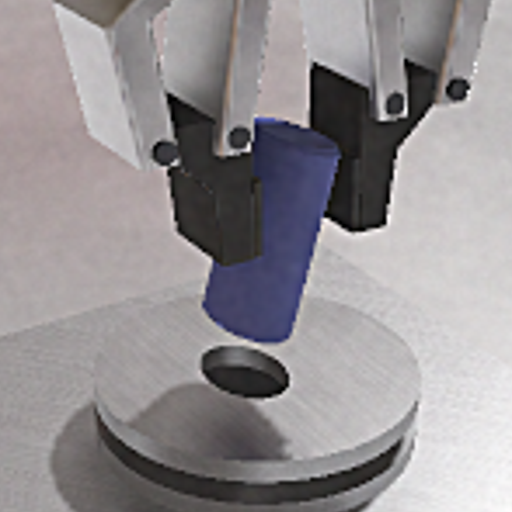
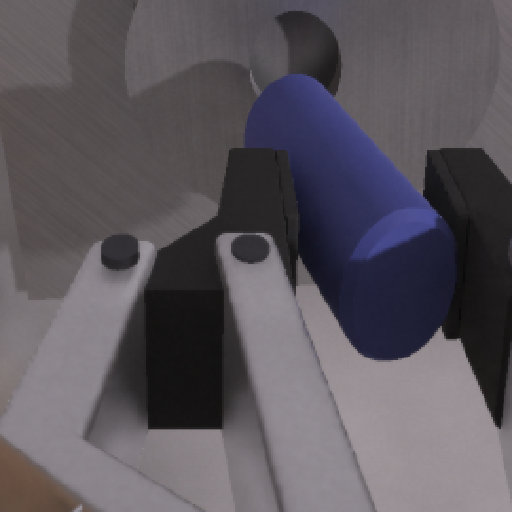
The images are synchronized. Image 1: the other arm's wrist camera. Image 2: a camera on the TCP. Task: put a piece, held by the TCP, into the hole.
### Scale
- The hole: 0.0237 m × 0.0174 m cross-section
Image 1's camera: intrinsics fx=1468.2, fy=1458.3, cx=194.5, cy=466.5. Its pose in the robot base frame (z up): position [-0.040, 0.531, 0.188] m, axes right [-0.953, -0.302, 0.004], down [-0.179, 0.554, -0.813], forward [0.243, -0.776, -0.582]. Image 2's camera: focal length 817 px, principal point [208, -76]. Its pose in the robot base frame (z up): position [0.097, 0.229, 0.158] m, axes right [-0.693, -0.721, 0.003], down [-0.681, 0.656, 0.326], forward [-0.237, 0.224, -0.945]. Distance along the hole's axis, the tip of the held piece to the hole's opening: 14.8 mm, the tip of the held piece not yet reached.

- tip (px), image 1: [245, 324]
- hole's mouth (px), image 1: [244, 371]
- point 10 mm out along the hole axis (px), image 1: [245, 331]
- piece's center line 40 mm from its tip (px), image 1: [292, 137]
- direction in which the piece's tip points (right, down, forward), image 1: [-0.22, 0.88, 0.42]
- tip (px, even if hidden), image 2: [288, 132]
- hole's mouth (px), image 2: [295, 67]
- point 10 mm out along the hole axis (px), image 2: [301, 95]
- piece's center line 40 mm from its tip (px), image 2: [401, 287]
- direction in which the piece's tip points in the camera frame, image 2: [-0.28, -0.27, 0.92]
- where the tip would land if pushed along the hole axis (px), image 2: [280, 88]
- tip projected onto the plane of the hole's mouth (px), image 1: [243, 384]
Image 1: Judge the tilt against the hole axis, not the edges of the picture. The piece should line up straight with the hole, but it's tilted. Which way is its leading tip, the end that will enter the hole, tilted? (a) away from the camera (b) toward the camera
b
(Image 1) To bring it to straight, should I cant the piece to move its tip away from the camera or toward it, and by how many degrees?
Tip away from the camera, 11°
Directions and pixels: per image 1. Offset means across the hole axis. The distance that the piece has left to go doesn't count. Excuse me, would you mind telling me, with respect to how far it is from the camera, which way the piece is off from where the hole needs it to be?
Too near the camera
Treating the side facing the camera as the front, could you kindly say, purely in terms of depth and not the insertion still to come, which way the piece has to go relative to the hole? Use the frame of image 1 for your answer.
Toward the back
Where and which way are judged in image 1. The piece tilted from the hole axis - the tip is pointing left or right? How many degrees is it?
left, 12 deg
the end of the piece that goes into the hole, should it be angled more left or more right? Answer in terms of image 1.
right
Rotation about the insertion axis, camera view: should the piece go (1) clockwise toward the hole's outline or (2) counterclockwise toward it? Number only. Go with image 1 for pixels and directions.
2
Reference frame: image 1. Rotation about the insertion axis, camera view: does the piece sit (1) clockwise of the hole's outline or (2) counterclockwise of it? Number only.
1
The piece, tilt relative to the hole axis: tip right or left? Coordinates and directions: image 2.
left
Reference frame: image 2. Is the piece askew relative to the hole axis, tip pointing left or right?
left
